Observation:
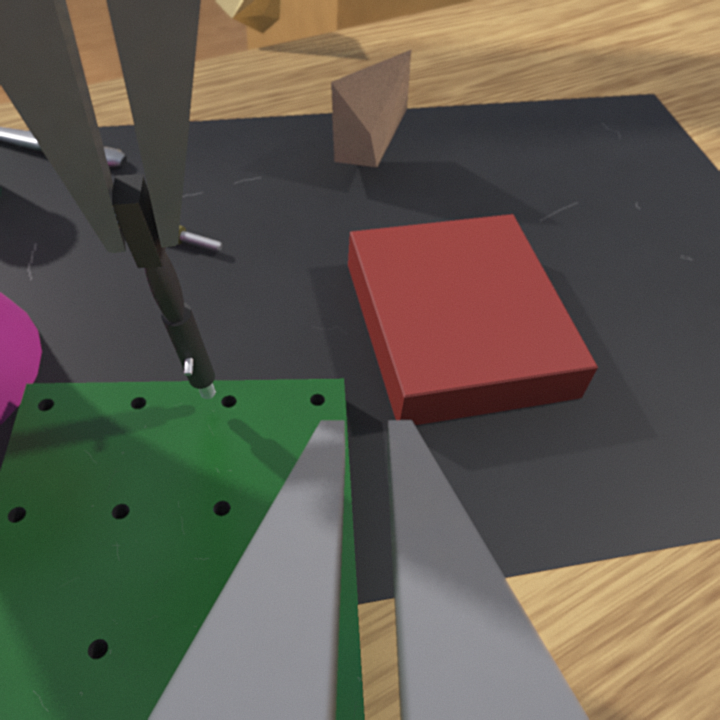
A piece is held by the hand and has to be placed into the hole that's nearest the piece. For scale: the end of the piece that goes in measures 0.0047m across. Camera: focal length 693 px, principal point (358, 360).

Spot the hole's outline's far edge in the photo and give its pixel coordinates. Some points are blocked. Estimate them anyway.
(227, 395)

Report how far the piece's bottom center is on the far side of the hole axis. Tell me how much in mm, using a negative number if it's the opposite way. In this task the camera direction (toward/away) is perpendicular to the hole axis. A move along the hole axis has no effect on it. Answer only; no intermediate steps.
-1

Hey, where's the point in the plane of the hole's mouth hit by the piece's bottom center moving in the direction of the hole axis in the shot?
(210, 406)

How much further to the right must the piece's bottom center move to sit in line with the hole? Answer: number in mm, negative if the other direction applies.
6

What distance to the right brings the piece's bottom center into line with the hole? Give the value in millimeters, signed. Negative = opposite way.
6

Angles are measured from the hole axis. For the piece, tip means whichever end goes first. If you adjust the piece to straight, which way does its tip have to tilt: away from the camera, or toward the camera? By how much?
Toward the camera, 3.4 degrees

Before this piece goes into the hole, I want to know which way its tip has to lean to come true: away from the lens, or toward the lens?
Toward the lens

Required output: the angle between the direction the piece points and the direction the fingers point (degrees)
6.8°

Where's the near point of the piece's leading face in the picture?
(209, 399)

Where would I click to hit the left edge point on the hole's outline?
(221, 402)

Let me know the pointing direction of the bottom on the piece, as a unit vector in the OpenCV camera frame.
[0.03, 0.56, 0.83]

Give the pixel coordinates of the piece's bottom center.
(208, 394)

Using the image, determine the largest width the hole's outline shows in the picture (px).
16 px

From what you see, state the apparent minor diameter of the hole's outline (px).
13 px

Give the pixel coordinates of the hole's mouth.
(229, 401)

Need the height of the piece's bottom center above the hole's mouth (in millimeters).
7 mm

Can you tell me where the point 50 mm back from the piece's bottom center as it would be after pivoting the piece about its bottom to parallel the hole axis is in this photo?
(187, 281)

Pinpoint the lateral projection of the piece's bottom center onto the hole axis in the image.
(227, 388)

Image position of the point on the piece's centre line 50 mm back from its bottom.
(168, 293)
